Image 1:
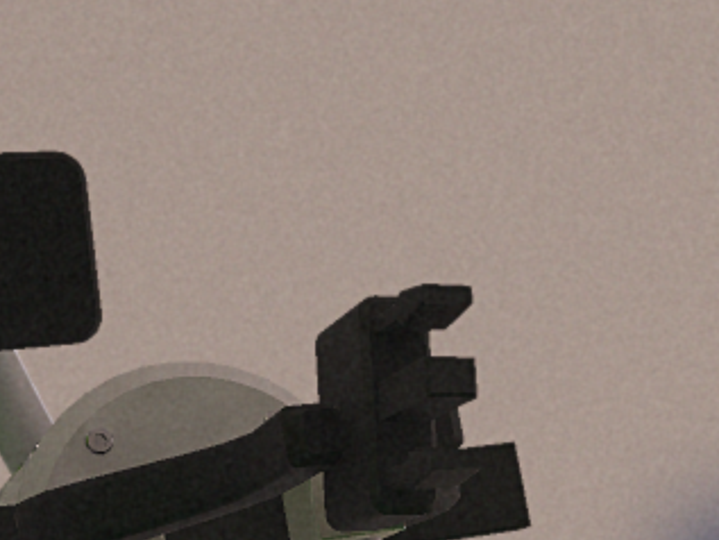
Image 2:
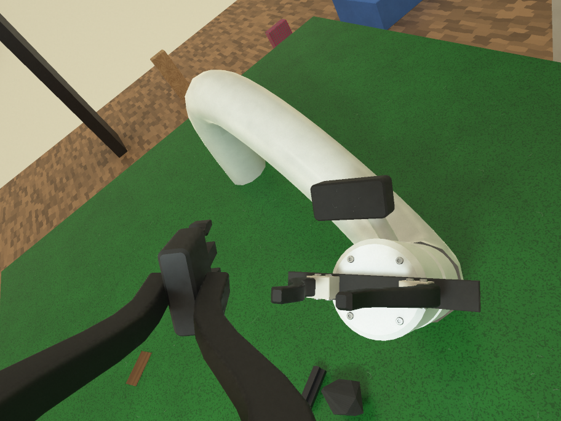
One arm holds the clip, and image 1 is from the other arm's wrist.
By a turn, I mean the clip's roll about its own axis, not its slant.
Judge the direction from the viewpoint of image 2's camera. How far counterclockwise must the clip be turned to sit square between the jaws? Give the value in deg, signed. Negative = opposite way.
-7

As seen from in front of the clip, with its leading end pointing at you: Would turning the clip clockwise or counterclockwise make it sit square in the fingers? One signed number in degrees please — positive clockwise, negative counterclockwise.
-7

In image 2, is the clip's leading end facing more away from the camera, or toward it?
away

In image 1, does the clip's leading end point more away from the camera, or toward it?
toward

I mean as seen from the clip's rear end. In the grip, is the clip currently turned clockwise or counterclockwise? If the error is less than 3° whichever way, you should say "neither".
counterclockwise
